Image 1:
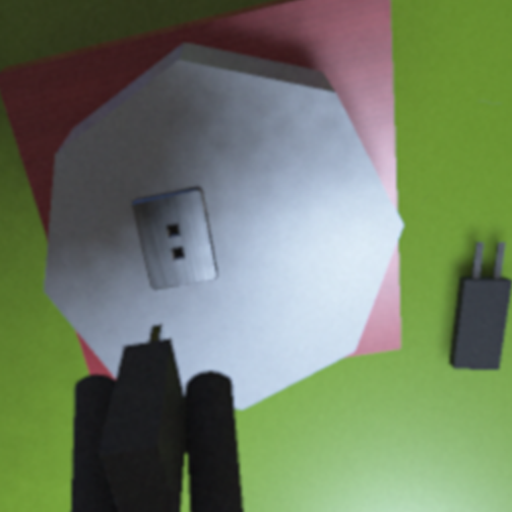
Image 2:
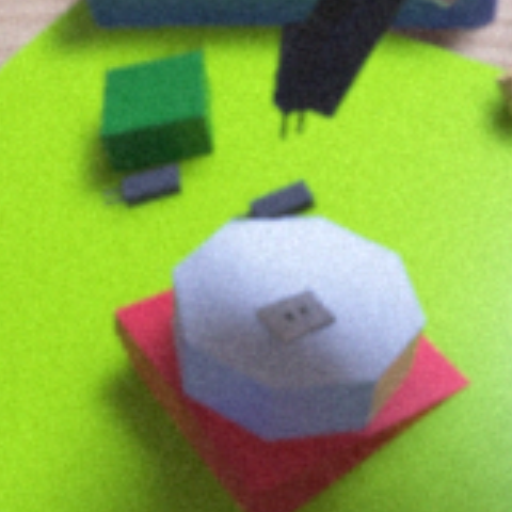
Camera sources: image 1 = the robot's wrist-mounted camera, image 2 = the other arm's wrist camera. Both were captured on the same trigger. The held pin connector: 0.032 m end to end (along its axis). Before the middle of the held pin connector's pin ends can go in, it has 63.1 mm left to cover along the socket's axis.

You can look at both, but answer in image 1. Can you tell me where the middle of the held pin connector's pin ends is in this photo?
(162, 346)
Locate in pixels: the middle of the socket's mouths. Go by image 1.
(175, 242)
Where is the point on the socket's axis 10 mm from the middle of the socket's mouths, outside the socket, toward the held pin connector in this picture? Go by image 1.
(172, 260)
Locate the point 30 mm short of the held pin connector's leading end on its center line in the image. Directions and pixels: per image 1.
(141, 482)
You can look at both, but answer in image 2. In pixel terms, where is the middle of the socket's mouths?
(296, 313)
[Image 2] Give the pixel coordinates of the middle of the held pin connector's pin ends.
(291, 135)
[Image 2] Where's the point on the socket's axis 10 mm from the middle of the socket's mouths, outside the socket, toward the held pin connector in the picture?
(300, 288)
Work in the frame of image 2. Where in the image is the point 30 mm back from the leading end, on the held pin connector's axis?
(308, 31)
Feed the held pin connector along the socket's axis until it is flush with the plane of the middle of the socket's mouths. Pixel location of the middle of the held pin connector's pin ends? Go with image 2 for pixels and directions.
(266, 315)
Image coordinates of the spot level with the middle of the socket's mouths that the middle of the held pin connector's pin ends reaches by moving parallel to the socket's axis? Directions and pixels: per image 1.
(183, 200)
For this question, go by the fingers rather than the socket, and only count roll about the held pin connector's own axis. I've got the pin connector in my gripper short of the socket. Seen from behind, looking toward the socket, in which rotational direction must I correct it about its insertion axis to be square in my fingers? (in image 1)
Clockwise
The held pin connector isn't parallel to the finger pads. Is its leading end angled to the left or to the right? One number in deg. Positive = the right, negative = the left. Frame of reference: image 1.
+5
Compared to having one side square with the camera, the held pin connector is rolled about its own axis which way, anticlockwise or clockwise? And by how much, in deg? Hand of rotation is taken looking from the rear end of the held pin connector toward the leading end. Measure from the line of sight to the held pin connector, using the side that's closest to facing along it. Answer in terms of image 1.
anticlockwise, 20 degrees
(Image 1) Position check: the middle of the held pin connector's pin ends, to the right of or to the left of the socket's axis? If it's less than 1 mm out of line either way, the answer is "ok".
ok
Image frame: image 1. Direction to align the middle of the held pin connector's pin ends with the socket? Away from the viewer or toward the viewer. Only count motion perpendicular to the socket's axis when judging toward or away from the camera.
away
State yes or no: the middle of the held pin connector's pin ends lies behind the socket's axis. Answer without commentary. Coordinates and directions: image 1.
no
